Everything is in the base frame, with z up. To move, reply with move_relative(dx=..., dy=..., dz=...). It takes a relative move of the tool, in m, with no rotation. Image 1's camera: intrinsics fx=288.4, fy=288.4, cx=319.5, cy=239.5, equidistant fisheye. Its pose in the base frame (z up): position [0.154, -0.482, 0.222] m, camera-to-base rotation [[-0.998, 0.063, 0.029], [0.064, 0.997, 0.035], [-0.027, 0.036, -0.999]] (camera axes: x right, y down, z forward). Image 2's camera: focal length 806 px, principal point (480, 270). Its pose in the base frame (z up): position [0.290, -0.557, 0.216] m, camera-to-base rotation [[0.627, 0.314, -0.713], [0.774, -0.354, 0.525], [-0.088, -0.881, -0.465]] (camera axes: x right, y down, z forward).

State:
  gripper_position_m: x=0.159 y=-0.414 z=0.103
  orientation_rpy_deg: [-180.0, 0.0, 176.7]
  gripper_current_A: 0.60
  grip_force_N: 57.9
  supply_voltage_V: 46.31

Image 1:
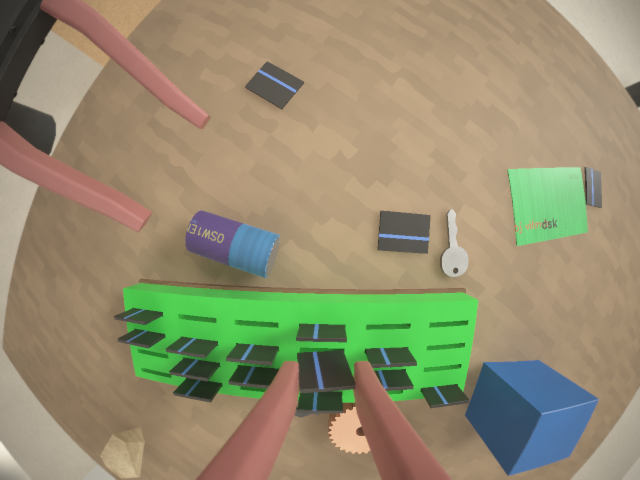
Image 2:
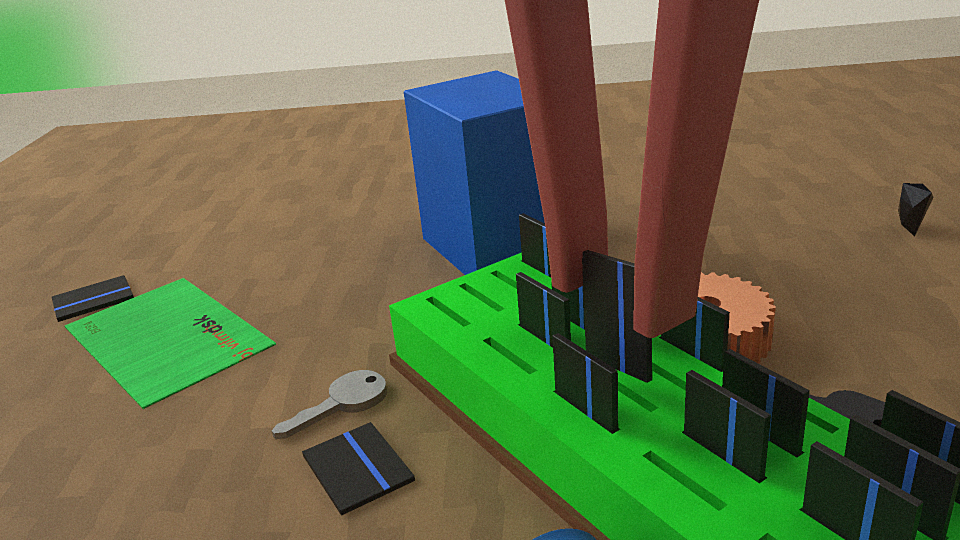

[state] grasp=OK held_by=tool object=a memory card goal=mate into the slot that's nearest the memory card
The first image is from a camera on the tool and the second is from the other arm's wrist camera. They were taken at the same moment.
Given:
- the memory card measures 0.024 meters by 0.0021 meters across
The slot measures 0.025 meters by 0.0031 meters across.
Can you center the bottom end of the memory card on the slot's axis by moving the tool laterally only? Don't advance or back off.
move_relative(dx=0.000, dy=0.003, dz=0.000)
